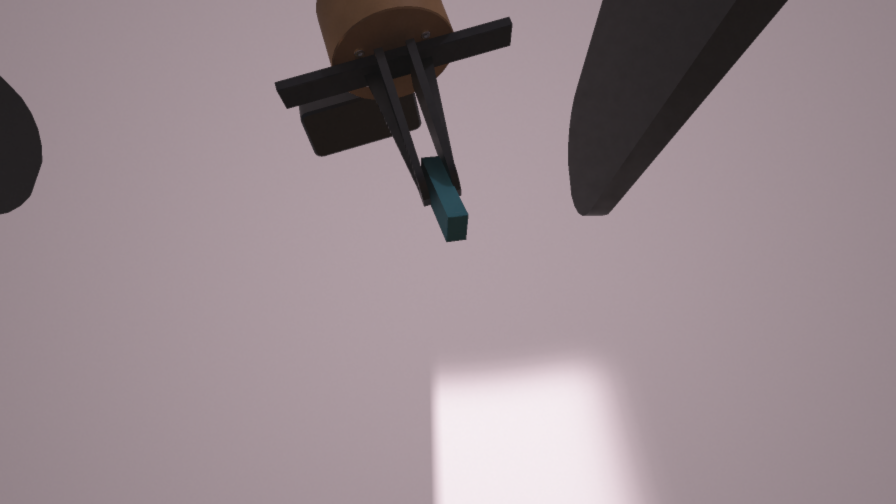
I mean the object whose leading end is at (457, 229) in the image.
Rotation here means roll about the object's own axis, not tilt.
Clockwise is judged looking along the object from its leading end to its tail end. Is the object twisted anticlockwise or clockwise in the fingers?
clockwise
